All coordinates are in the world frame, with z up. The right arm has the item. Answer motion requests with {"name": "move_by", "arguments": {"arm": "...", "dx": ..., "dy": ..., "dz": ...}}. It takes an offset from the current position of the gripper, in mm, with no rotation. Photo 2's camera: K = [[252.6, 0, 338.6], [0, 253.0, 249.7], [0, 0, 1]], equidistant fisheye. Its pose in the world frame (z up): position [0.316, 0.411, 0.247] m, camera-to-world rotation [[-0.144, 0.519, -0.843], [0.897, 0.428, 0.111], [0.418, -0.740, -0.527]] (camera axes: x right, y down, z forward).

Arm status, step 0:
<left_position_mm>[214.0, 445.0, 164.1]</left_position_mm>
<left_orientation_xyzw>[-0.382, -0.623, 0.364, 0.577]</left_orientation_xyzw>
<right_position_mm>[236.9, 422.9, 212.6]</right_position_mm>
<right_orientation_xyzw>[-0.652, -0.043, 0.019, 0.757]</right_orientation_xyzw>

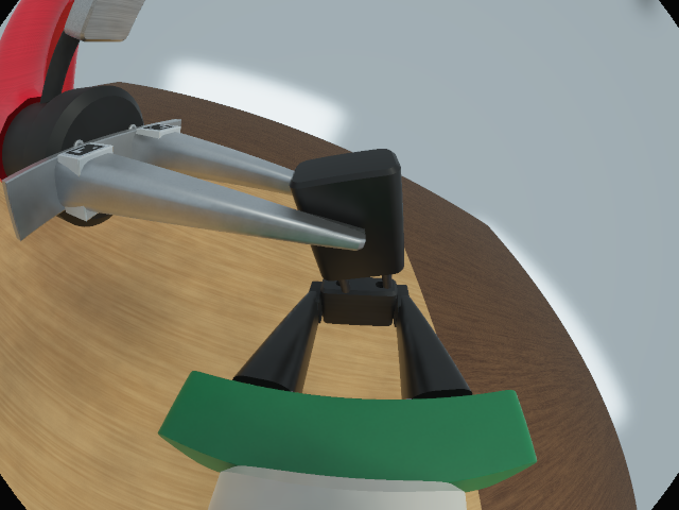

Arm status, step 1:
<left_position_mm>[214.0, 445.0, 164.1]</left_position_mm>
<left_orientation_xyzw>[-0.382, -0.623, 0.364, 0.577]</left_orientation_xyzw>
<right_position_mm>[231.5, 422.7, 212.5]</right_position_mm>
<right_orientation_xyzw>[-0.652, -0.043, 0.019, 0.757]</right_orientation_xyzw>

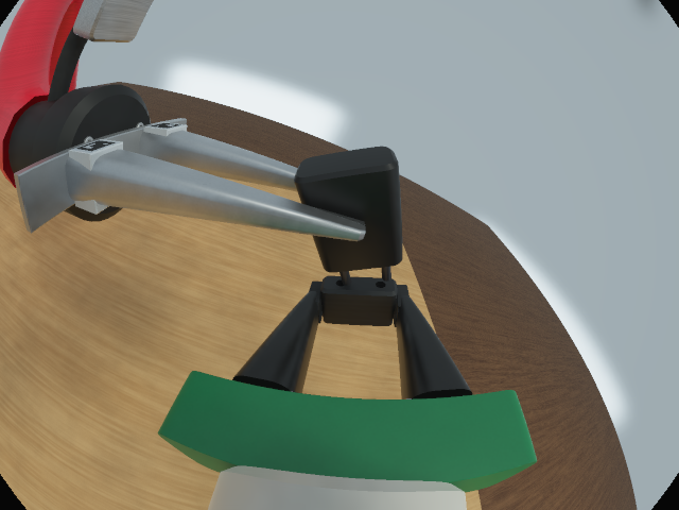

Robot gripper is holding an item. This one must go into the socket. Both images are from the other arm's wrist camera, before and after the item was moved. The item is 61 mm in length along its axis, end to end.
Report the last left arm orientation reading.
[-0.382, -0.623, 0.364, 0.577]
